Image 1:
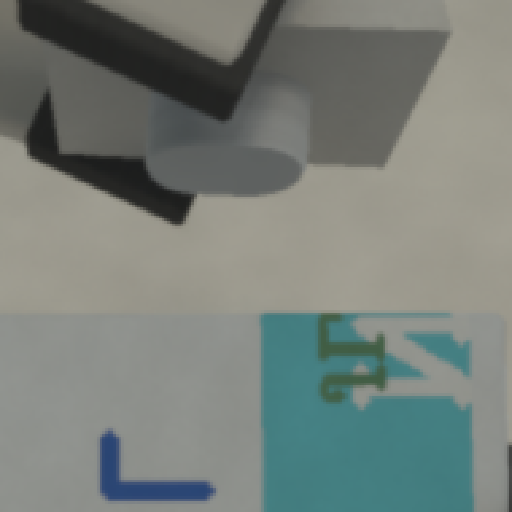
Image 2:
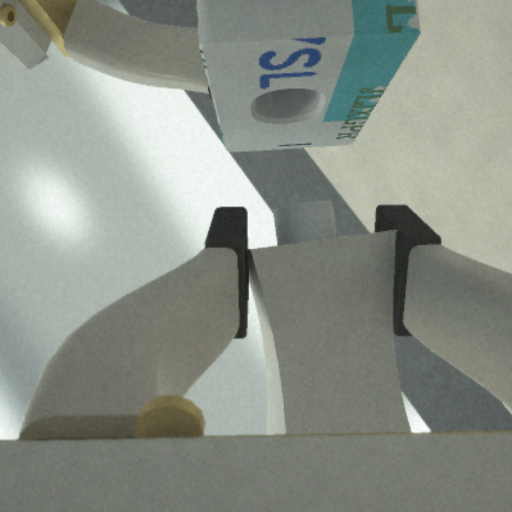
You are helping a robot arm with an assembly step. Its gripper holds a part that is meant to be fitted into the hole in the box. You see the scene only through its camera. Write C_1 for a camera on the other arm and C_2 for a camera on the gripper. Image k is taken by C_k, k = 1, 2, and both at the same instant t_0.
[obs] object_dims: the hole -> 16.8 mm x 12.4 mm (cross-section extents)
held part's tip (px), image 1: (224, 171)
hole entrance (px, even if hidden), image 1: (148, 348)
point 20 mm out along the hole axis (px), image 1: (147, 143)
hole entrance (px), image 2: (287, 107)
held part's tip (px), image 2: (301, 205)
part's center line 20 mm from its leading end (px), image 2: (314, 302)
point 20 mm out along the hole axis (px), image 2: (295, 209)
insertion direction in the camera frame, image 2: [-0.07, -0.99, 0.10]
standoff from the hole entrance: 18.0 mm
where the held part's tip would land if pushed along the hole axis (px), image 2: (295, 120)
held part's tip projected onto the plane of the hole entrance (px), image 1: (226, 352)
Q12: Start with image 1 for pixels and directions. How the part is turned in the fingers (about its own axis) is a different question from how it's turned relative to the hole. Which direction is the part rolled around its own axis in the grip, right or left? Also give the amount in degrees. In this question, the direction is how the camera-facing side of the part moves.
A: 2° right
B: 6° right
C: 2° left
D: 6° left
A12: D
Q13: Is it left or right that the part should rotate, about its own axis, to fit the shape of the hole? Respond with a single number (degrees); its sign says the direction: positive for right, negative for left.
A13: 5
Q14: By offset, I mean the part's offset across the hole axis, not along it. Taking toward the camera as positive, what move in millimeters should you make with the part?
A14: 3.0 mm
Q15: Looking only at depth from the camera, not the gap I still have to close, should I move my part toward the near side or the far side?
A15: Toward the near side.
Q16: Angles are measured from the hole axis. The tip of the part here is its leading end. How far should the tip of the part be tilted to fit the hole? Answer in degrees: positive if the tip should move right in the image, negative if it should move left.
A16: +4°
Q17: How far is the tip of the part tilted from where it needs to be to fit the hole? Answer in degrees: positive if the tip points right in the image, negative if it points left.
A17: -4°
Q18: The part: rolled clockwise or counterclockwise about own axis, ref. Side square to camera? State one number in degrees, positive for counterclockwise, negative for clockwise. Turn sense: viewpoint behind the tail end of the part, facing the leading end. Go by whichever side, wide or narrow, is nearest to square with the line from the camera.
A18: 3
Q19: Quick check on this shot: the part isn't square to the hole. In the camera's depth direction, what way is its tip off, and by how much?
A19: Toward the camera, 5°
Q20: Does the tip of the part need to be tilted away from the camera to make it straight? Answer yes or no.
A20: yes
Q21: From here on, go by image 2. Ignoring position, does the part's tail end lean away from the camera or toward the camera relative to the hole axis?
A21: away
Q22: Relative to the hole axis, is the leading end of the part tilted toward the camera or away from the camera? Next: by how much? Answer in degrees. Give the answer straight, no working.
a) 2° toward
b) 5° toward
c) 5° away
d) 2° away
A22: b
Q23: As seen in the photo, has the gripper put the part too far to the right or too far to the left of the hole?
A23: It has put it too far to the right.
